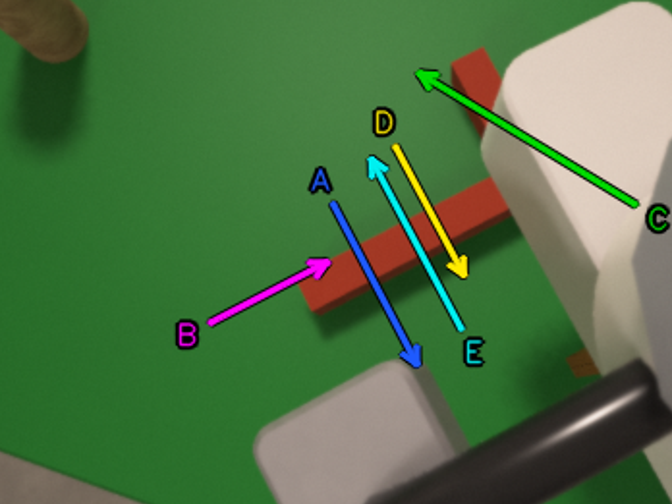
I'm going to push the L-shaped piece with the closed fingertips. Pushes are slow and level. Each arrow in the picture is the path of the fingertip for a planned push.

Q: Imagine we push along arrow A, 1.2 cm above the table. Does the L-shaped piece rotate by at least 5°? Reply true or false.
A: true
